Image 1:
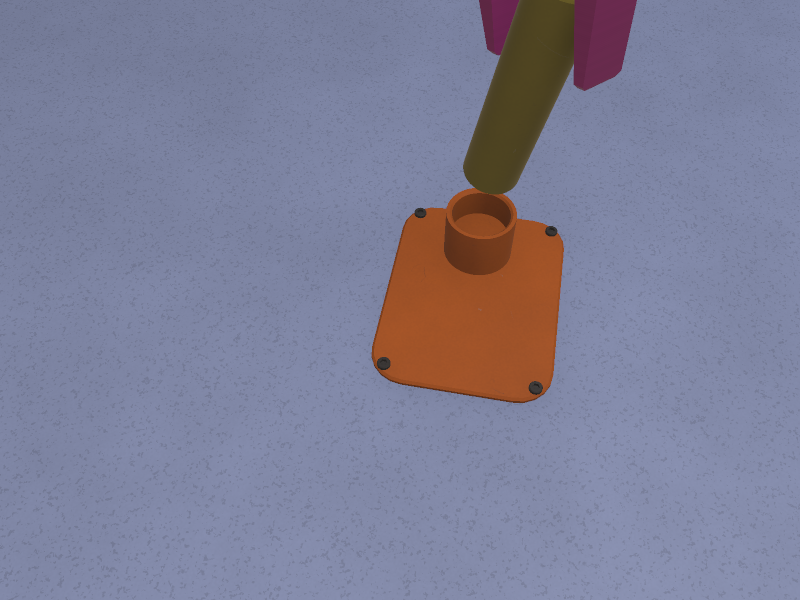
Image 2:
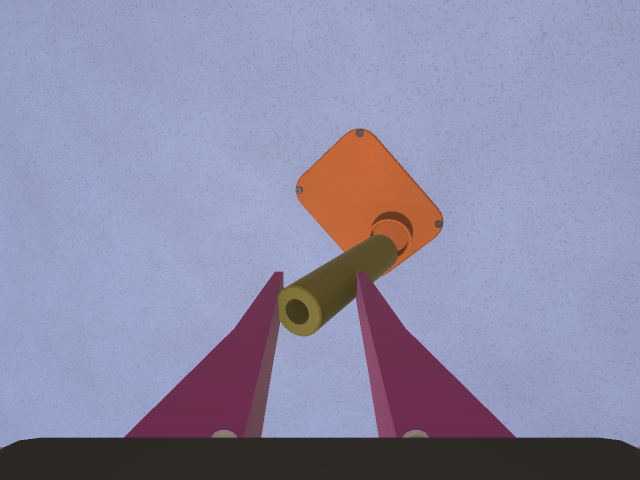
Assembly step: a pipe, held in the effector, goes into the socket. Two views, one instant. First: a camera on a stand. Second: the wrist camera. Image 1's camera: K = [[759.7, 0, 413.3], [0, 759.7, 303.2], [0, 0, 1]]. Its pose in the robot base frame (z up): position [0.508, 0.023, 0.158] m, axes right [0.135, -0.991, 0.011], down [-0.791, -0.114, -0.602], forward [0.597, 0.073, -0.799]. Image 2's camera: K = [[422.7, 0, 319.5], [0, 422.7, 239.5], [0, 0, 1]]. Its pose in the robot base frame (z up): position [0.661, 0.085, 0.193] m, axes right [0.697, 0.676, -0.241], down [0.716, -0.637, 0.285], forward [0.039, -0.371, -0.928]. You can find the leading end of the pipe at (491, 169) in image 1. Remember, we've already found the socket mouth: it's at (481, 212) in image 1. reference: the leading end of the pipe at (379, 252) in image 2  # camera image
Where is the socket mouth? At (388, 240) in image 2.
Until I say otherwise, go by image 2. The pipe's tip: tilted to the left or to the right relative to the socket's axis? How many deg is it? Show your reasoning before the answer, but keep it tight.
Tip at (379, 252)
50 mm back along its center line: (336, 283)
If it were straight, that would be at (366, 291)
The difference has a component of 30.8 px to the left
At about 2.45 px/mm, that's 30.8 / 2.45 = 12.6 mm
Its back end leans asin(12.6 / 50) = 15° that way, so its tip points to the right
So: right, 15 degrees
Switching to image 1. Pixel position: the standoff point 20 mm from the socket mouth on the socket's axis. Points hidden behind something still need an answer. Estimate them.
(486, 170)
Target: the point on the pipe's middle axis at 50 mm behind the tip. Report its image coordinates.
(534, 65)
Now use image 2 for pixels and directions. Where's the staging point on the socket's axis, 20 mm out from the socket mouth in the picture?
(385, 251)
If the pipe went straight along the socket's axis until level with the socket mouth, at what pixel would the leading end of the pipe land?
(384, 240)
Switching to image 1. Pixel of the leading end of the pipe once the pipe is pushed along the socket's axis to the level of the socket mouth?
(485, 217)
